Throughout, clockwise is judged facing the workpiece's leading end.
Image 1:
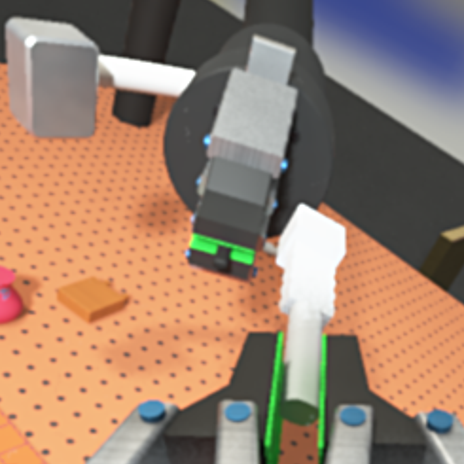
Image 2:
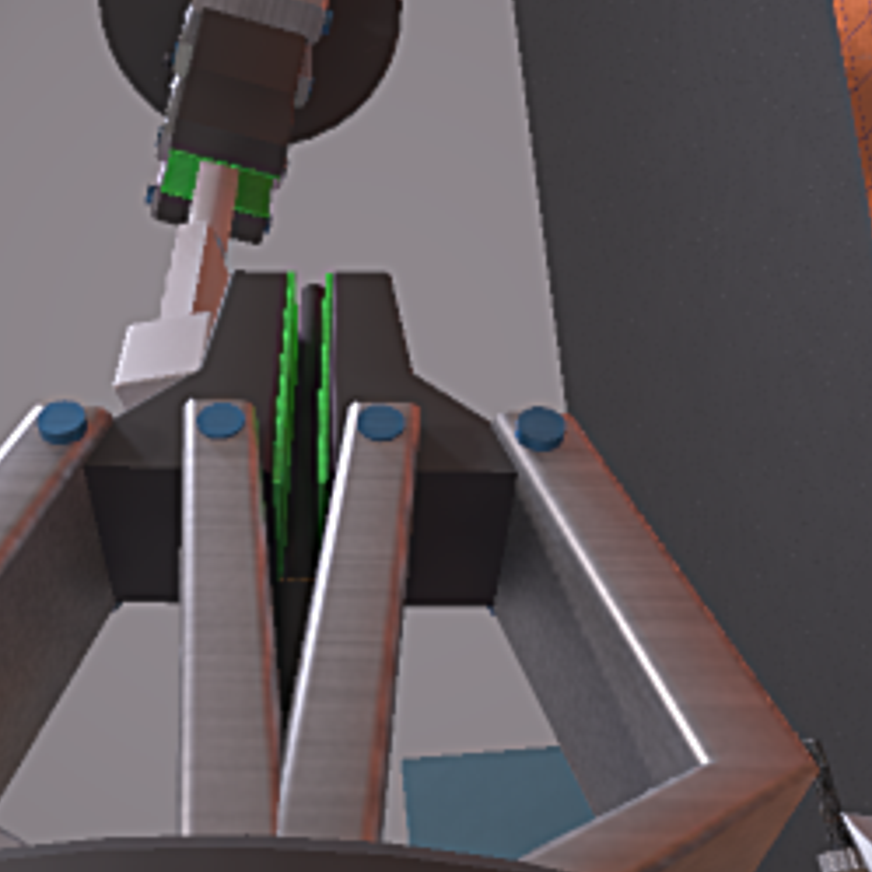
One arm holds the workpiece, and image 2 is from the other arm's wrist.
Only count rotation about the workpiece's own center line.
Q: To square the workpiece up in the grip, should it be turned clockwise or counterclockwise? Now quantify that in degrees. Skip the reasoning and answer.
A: clockwise, 28.7°
